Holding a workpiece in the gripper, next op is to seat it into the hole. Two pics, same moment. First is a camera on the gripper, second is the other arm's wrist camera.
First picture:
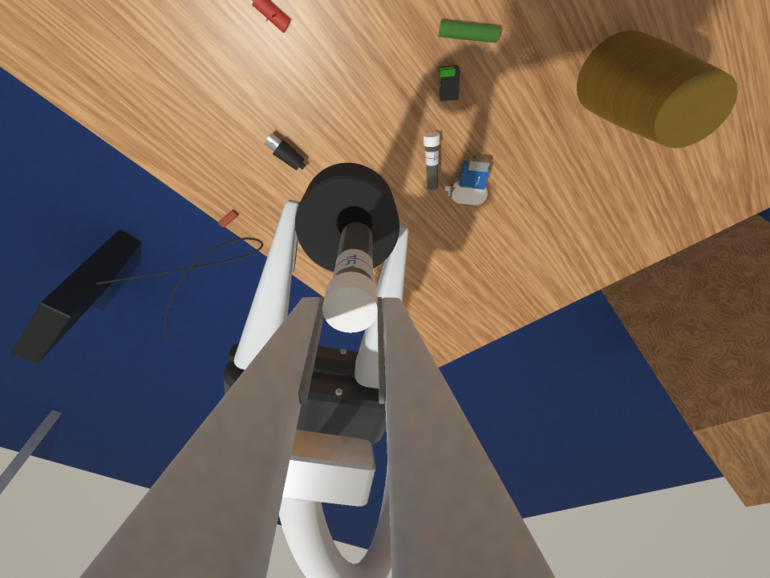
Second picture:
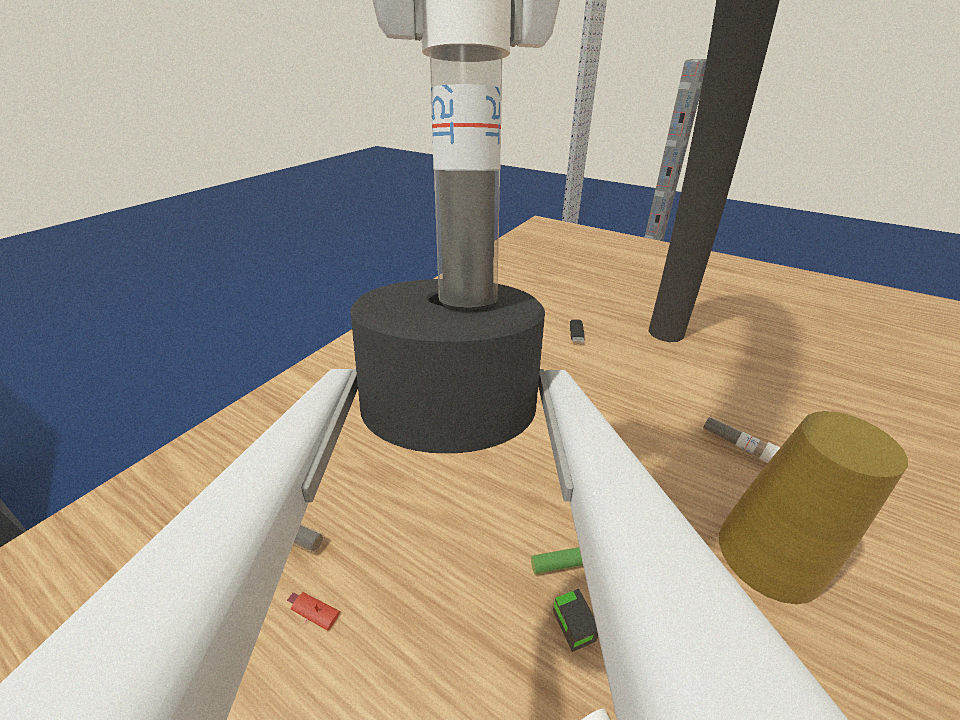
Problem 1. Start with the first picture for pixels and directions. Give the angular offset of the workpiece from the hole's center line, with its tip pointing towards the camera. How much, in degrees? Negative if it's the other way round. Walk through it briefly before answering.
Tip at (357, 236)
50 mm back along its center line: (352, 290)
If it were straight, that would be at (355, 289)
The difference has a component of 0.8 px further from the camera
At about 2.4 px/mm, that's 0.8 / 2.4 = 0.3 mm
Its rear end leans asin(0.3 / 50) = 0° that way
So: 0
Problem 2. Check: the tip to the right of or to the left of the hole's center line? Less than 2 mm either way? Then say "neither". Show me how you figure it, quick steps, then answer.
Tip at (357, 236), hole at (354, 223)
Gap along the axis ≈ 0.6 mm
Pushed straight in, it lands at (357, 235)
Its miss has a component of 3.0 px to the right
Scale that way ≈ 2.11 px/mm
Offset = 3.0 / 2.11 = 1.4 mm
So: neither
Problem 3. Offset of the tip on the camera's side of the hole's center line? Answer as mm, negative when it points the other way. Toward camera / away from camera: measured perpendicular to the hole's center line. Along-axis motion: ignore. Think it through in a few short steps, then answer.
The first picture: tip at (357, 236), hole at (354, 223)
The second picture: tip at (468, 301), hole at (459, 297)
Let g be the gap along the axis, d the offset away from the first picture's camera, and s the offset to the right in the first picture
s ≈ 1.4 mm
In the first picture it looks 5.9 mm out along the axis: 0.34 g + 0.94 d - 0.01 s = 5.9
In the second picture it looks -1.0 mm out along the axis: 0.96 g - 0.28 d + 0.04 s = -1.0
Solving: g = 0.7 mm, d = 6.1 mm
So: -6.1
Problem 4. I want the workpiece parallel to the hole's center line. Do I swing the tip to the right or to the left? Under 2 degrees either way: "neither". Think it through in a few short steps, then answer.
Tip at (357, 236)
50 mm back along its center line: (352, 290)
If it were straight, that would be at (355, 289)
The difference has a component of 3.6 px to the left
At about 2.81 px/mm, that's 3.6 / 2.81 = 1.3 mm
Its rear end leans asin(1.3 / 50) = 1° that way, so its tip points to the right
So: neither
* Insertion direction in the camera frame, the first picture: [-0.07, -0.51, 0.86]
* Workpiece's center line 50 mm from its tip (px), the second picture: (466, 70)
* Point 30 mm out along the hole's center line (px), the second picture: (460, 176)
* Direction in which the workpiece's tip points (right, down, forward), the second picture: [-0.01, 0.91, 0.42]
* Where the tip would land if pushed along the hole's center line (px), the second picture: (468, 304)
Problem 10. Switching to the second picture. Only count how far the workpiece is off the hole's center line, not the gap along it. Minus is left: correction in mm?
-2.3 mm
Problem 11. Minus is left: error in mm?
2.3 mm
